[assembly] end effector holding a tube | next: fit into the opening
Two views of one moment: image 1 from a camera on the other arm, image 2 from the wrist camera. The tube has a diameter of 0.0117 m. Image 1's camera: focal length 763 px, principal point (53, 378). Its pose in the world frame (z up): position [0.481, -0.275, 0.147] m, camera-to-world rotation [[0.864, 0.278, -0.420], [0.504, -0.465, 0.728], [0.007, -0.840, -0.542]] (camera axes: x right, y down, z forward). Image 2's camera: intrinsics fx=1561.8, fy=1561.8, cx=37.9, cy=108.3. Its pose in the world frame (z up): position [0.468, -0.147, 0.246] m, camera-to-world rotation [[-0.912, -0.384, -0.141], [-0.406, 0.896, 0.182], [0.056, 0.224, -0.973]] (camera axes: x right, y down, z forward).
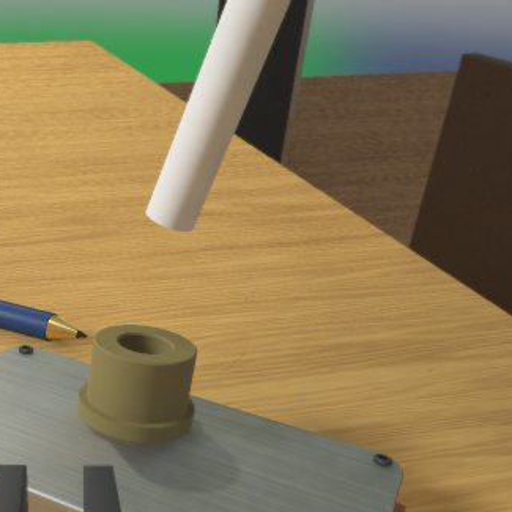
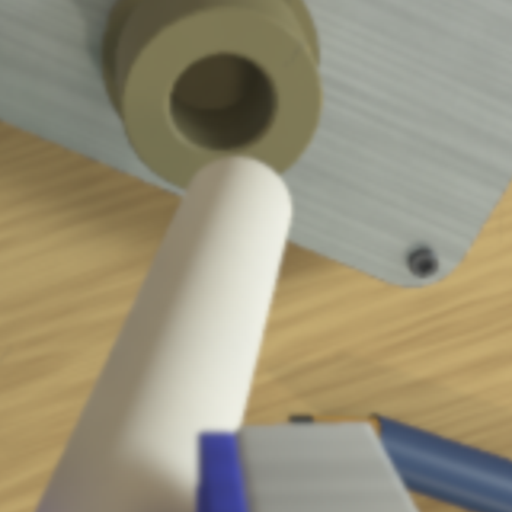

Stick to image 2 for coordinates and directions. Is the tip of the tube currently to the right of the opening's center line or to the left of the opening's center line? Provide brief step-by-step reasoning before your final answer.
Tip at (237, 208), opening at (221, 104)
Gap along the axis ≈ 31.1 mm
Pushed straight in, it lands at (211, 104)
Its miss has a component of 9.7 px to the left
Scale that way ≈ 7.82 px/mm
Offset = 9.7 / 7.82 = 1.2 mm
So: Left
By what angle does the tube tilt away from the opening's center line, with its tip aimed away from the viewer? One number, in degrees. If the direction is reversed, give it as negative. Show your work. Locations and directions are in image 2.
Tip at (237, 208)
50 mm back along its center line: (170, 396)
If it were straight, that would be at (303, 475)
The difference has a component of 95.2 px toward the viewer
At about 10.63 px/mm, that's 95.2 / 10.63 = 9.0 mm
Its back end leans asin(9.0 / 50) = 10° that way, so its tip points away from the viewer
So: +10
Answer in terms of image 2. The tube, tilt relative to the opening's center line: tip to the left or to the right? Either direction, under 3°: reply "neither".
Right
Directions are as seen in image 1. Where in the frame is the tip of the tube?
(169, 220)
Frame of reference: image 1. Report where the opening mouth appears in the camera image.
(145, 342)
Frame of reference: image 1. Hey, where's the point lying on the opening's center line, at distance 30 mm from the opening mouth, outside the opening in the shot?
(163, 224)
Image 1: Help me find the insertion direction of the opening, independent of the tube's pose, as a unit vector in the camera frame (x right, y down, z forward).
[-0.09, 0.91, 0.41]
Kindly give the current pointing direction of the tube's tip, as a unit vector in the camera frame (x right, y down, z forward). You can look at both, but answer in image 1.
[-0.29, 0.80, 0.53]
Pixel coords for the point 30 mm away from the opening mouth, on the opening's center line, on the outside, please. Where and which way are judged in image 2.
(247, 203)
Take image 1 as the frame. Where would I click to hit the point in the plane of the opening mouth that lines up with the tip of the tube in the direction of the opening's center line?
(150, 343)
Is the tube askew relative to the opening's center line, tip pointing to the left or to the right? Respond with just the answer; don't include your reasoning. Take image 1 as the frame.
Left
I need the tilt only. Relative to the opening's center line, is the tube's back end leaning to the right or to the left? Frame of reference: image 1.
Right
